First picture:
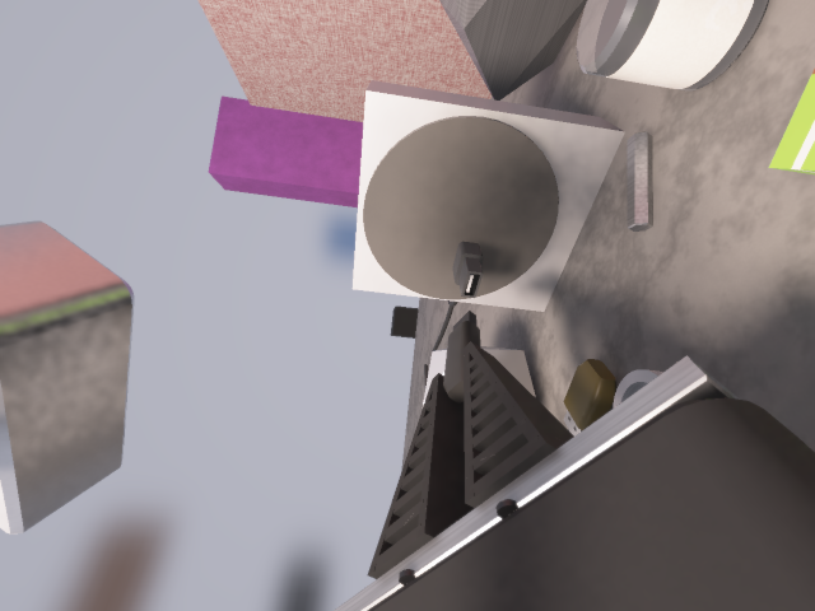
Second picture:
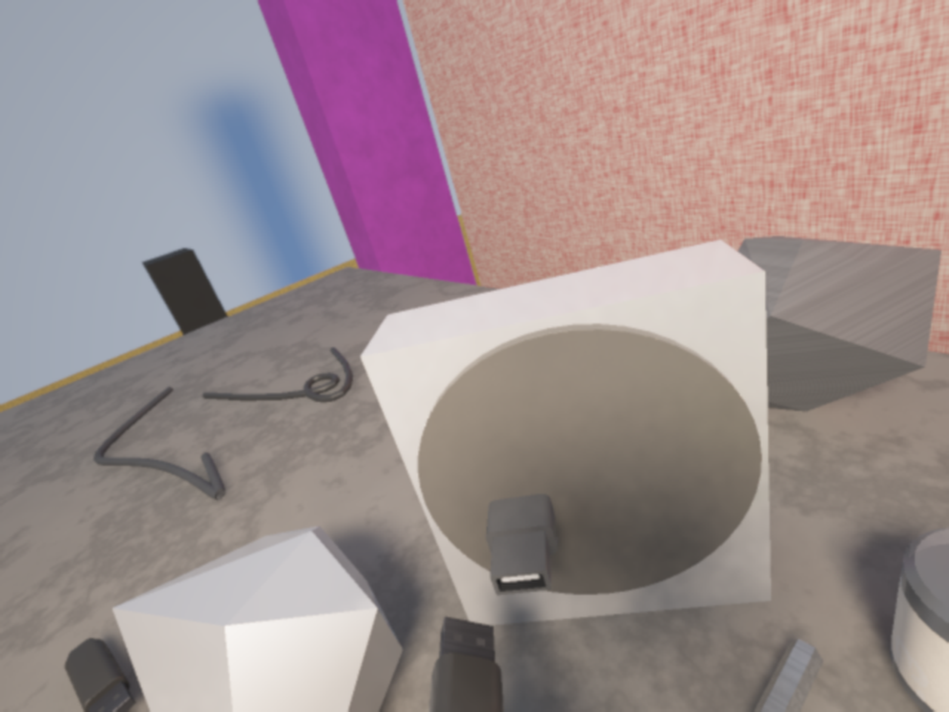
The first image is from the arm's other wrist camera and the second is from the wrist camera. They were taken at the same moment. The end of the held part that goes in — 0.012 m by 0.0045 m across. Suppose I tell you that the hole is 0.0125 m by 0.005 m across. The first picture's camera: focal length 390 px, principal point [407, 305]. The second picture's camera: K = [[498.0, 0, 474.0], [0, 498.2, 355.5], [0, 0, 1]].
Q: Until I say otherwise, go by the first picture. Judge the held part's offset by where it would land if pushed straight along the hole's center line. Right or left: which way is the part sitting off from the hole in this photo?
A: left
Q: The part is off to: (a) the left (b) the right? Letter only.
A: a
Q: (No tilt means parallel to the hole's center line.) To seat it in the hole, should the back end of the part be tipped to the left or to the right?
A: right
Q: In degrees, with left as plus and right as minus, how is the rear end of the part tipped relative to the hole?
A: +6°
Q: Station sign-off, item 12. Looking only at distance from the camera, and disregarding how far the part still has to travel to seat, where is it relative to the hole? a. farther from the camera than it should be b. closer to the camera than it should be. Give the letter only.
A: a
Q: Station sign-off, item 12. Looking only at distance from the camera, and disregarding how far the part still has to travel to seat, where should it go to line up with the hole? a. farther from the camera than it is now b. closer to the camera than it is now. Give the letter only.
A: b
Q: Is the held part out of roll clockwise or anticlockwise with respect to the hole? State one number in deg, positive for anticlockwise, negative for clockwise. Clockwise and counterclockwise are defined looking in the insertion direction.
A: -29
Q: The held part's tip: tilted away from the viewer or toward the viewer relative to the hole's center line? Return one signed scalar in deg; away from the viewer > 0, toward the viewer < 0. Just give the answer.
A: 11
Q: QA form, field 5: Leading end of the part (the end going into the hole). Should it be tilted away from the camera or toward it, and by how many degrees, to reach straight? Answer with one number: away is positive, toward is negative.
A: -11°
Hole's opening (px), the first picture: [471, 285]
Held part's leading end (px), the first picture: [464, 321]
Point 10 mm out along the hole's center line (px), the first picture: [474, 297]
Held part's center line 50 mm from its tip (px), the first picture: [461, 389]
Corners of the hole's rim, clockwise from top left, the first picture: [469, 273], [480, 274], [473, 296], [463, 294]
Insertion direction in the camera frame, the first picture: [0.01, -0.61, 0.80]
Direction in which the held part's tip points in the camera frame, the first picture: [0.15, -0.46, 0.88]
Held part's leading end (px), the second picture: [467, 627]
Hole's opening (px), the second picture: [520, 583]
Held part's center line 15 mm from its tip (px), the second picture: [466, 684]
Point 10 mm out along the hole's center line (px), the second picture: [520, 618]
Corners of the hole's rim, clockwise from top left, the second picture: [495, 579], [542, 573], [546, 587], [499, 592]
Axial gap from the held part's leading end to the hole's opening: 12.5 mm
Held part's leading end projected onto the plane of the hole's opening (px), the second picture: [472, 582]
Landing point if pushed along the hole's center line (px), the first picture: [461, 305]
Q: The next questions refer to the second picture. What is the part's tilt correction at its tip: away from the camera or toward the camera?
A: The tip needs 11° toward the camera.
